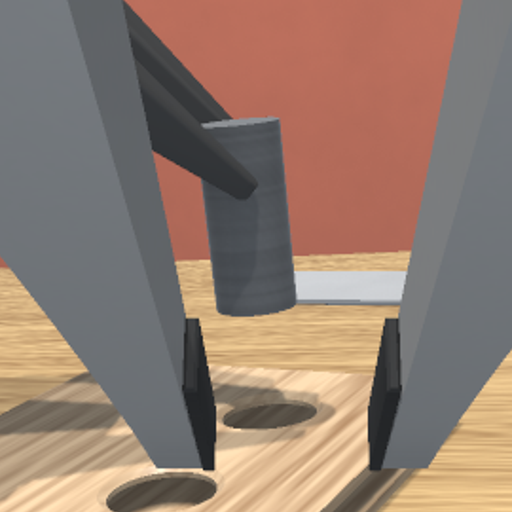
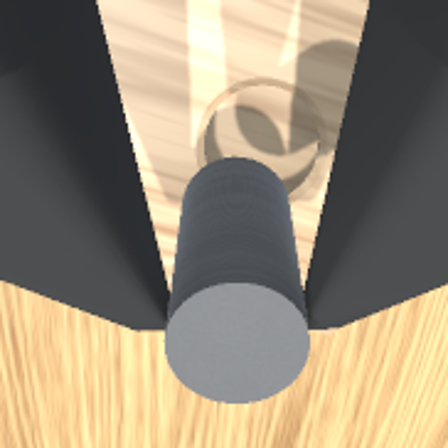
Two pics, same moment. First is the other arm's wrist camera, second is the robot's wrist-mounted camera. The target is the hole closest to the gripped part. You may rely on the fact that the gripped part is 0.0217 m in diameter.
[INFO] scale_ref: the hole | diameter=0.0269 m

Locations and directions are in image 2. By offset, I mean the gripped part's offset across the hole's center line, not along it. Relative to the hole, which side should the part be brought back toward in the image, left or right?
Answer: Right
